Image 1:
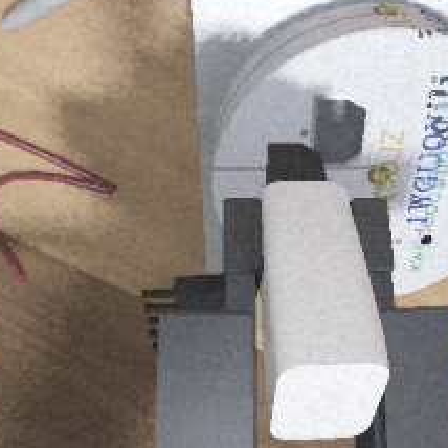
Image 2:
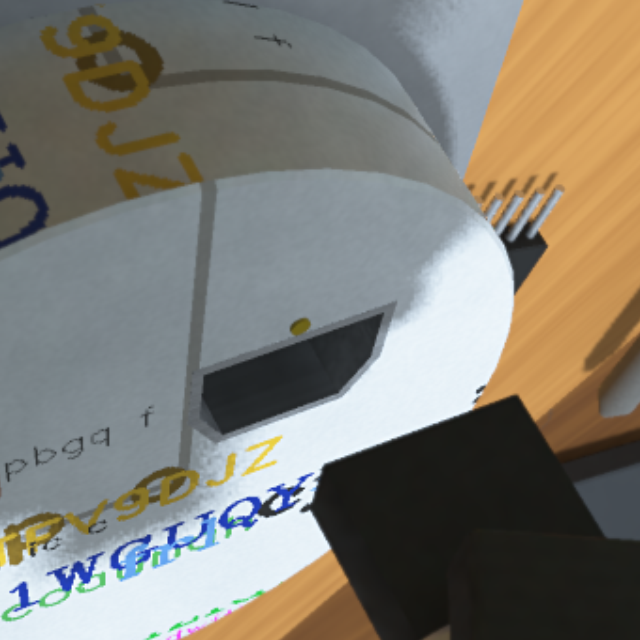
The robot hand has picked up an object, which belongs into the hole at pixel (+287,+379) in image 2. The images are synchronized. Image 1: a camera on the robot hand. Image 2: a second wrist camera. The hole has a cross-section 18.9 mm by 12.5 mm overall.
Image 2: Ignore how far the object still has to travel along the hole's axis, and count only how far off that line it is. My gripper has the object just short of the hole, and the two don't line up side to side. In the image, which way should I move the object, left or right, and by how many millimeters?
Left, 5.5 mm
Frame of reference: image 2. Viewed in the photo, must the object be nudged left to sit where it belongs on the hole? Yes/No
Yes
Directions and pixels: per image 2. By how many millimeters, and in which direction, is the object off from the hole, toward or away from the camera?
13.0 mm toward the camera
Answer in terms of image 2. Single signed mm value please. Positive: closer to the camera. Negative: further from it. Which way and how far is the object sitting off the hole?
13.0
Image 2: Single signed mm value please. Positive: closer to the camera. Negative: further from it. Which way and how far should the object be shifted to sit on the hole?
-13.0
